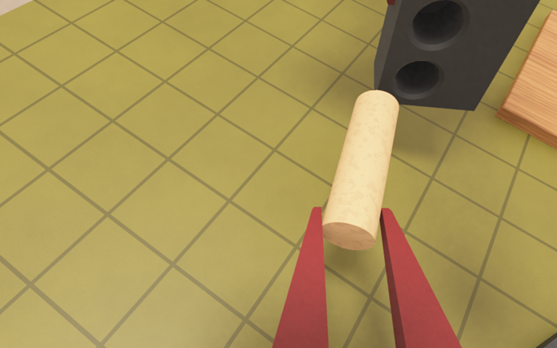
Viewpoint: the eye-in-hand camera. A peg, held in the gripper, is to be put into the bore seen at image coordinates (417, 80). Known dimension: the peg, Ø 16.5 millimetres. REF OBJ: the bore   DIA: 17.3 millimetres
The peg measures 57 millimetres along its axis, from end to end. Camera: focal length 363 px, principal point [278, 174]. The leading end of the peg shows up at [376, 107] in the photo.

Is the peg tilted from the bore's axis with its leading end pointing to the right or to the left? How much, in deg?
9° right

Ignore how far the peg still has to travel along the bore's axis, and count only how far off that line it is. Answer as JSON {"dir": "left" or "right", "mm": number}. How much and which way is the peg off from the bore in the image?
{"dir": "left", "mm": 16}

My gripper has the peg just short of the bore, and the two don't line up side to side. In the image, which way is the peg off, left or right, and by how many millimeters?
Left, 16 mm
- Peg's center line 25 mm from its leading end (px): [365, 156]
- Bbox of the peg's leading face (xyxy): [355, 90, 398, 122]
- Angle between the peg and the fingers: 16°
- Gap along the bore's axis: 17 mm
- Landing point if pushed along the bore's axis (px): [376, 77]
